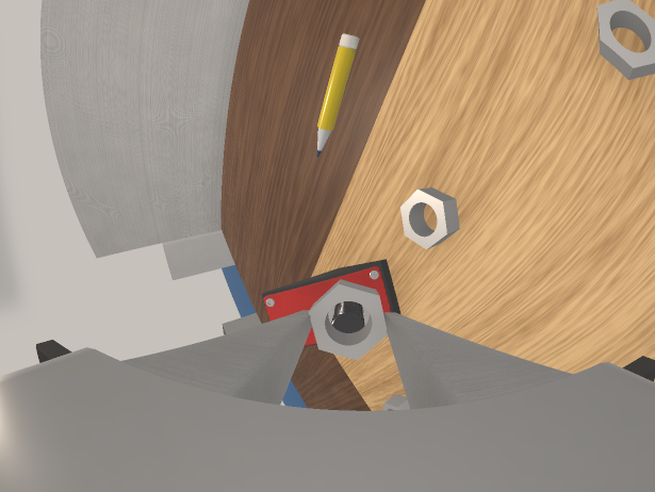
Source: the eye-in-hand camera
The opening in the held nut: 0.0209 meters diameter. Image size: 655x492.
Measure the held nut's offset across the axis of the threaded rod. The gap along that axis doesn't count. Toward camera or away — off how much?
12.5 mm toward the camera.
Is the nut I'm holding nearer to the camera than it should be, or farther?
It's nearer than it should be.
